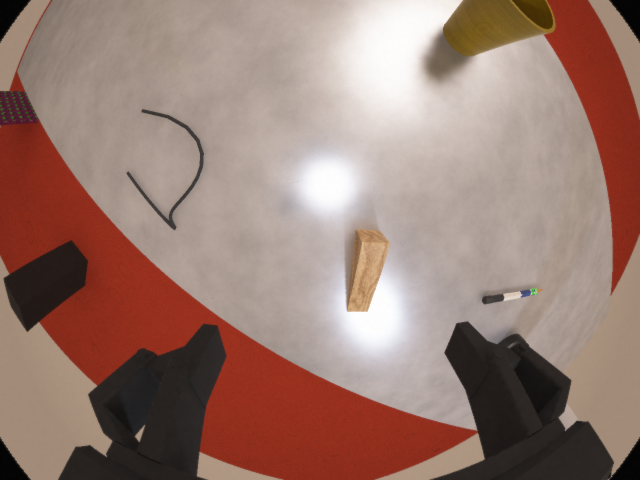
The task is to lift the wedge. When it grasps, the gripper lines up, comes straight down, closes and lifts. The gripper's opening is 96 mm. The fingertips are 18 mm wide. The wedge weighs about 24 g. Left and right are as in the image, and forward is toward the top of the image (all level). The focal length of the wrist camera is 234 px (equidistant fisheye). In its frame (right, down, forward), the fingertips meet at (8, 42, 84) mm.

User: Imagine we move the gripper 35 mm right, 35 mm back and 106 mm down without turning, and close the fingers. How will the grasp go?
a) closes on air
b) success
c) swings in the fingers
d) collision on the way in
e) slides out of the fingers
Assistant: a

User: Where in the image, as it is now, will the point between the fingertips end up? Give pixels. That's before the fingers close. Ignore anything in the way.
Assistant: (369, 287)
